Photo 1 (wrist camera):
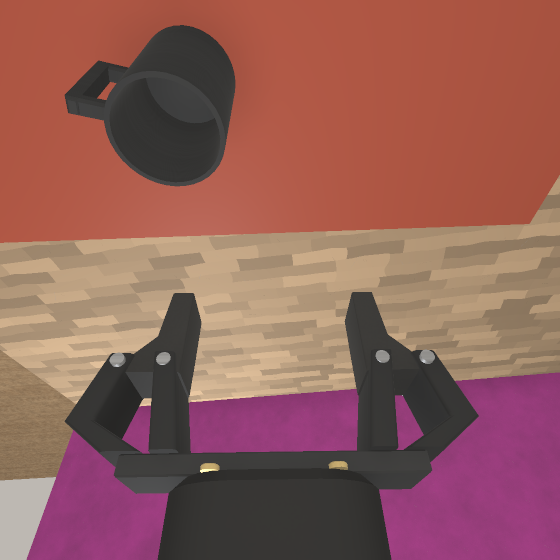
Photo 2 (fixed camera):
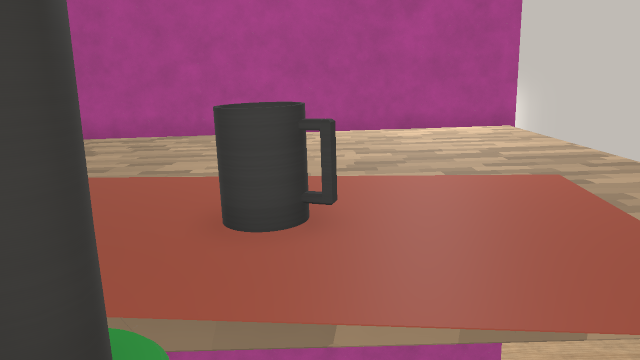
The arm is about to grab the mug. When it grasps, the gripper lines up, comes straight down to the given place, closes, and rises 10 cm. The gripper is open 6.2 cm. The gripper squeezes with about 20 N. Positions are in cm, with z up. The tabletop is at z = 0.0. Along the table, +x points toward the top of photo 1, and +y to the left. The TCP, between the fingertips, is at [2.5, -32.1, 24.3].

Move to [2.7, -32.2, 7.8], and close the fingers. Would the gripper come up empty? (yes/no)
yes

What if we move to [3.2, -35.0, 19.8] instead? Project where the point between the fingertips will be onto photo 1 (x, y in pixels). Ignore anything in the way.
[332, 225]

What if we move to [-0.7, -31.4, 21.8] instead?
[262, 308]

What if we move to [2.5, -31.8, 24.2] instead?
[266, 306]

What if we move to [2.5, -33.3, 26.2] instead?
[305, 348]

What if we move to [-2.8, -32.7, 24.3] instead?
[287, 371]

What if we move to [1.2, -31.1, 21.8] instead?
[253, 285]

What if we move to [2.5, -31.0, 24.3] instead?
[247, 308]

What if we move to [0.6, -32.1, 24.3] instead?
[273, 333]
